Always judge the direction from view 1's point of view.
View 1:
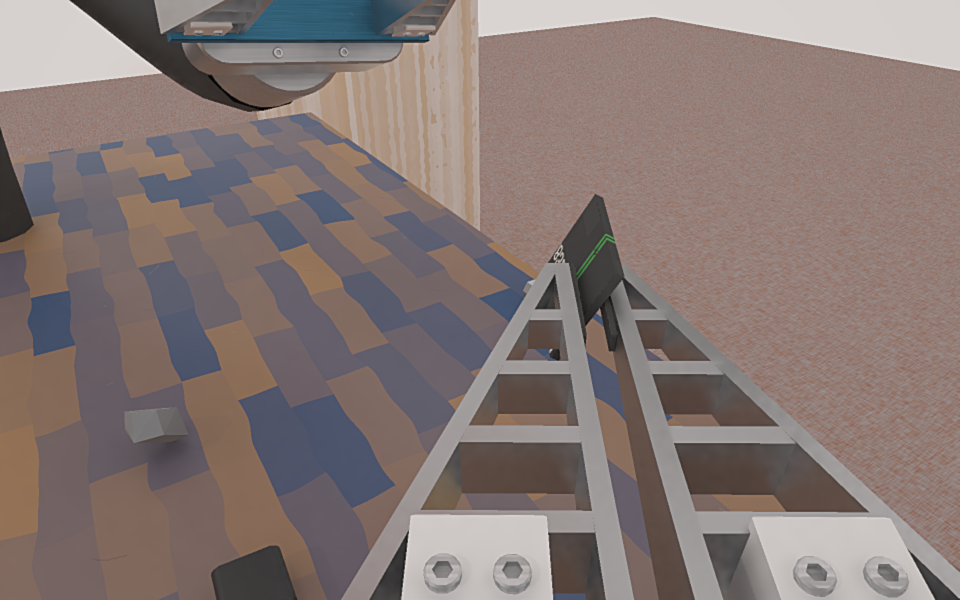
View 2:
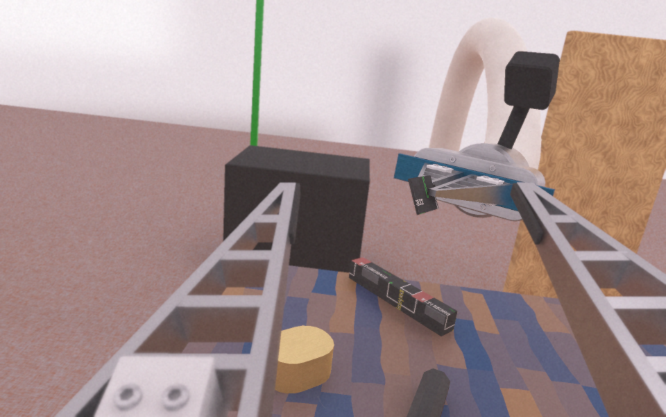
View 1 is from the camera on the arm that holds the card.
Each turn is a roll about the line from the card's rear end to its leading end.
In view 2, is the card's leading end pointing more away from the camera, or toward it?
Toward
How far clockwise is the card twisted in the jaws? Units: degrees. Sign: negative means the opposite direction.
27.7
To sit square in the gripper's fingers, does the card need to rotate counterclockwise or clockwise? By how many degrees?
Counterclockwise, 27.7°
